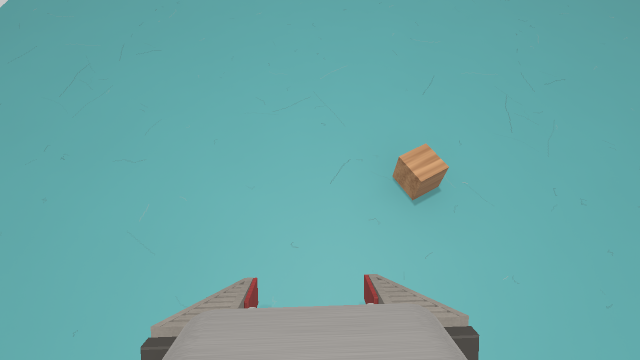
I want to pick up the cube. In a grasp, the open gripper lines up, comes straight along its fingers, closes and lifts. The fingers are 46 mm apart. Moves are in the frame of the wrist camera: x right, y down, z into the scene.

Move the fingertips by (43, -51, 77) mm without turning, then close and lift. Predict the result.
A finger hits the cube on the way in.
